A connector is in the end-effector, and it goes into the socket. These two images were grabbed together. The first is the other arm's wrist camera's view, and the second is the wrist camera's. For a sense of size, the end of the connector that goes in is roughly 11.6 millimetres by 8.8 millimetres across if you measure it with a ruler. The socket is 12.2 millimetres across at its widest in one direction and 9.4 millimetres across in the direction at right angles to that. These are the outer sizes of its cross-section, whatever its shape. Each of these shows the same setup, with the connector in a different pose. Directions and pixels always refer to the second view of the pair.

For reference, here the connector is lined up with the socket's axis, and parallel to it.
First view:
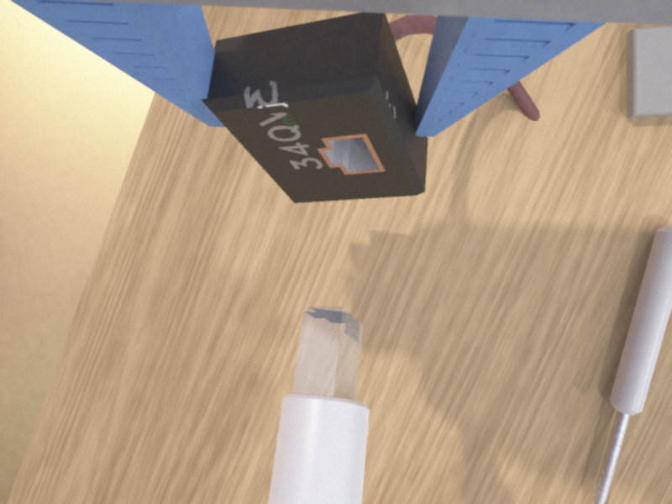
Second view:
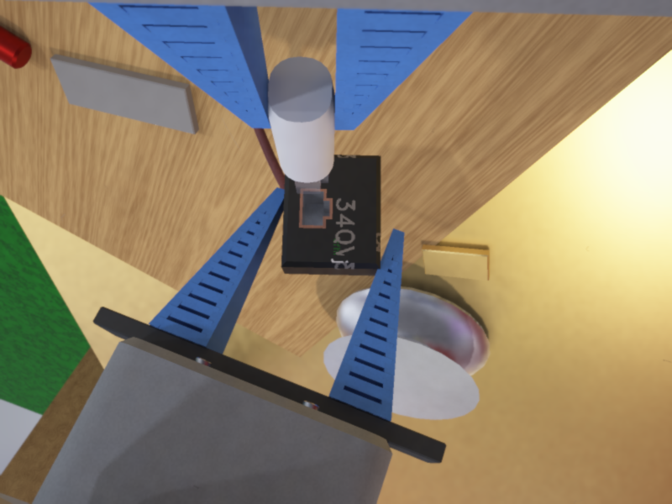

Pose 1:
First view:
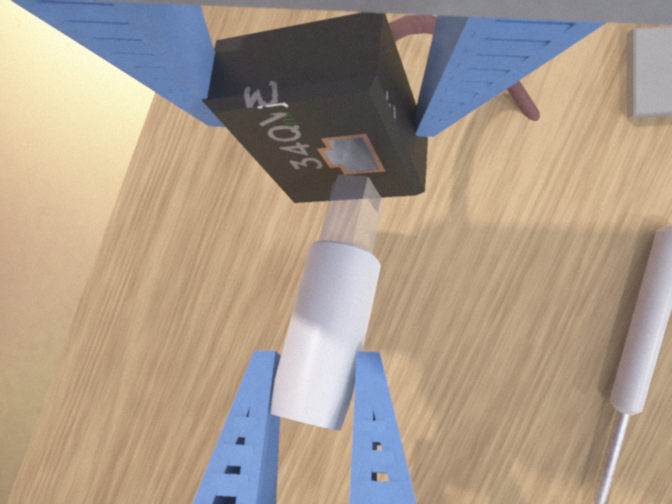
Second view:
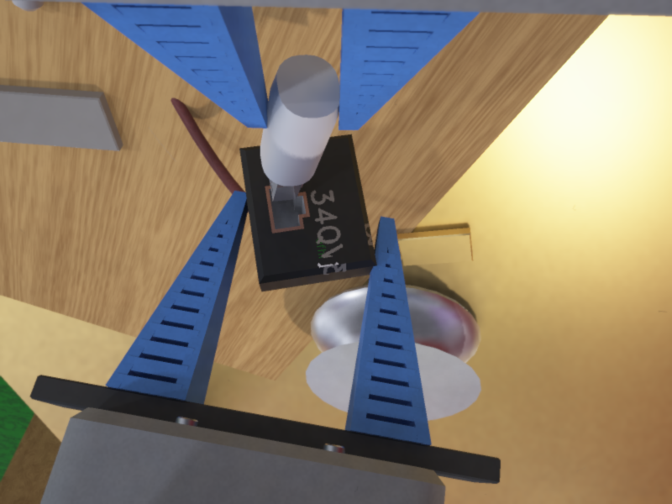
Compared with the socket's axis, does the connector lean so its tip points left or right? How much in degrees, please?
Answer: 7° left

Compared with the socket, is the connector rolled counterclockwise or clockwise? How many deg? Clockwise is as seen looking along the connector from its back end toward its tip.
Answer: 0°

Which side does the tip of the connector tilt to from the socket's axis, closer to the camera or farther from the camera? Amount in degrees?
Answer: 2° closer

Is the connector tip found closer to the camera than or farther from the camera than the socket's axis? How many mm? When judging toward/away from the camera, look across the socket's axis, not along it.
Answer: 6 mm farther

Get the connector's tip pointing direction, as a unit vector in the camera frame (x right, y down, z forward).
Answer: [-0.21, 0.26, 0.94]

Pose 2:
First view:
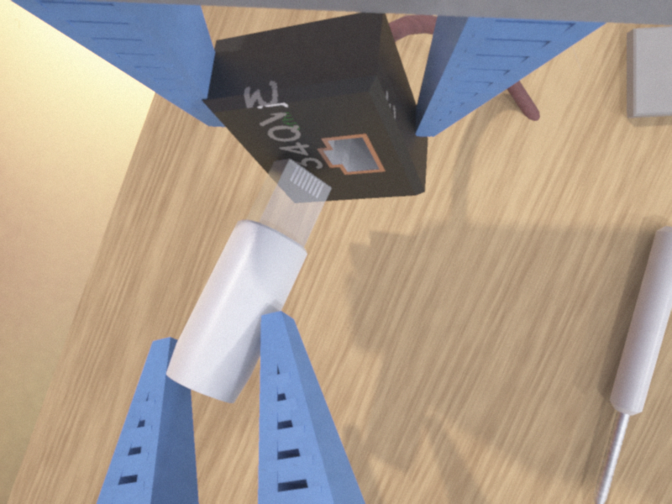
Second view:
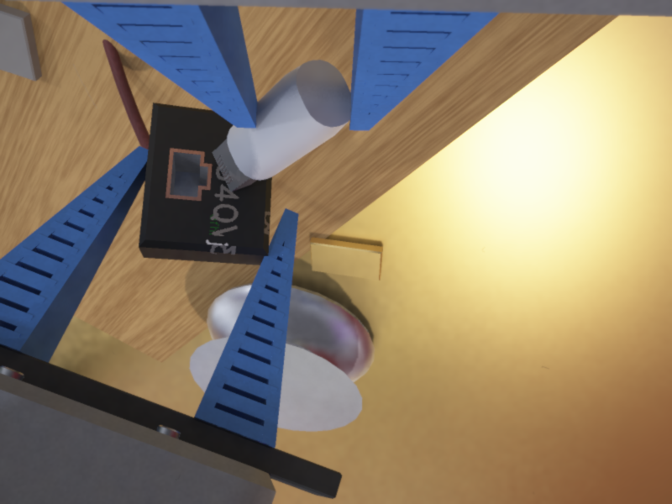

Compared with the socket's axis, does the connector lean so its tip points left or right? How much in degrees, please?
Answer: 19° left

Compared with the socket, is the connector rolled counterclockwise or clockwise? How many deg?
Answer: 31° counterclockwise

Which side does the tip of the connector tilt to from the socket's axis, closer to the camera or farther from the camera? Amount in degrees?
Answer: 1° closer

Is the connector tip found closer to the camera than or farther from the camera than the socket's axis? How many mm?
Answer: 2 mm farther

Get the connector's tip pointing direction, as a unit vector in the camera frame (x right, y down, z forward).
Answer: [-0.55, 0.19, 0.81]
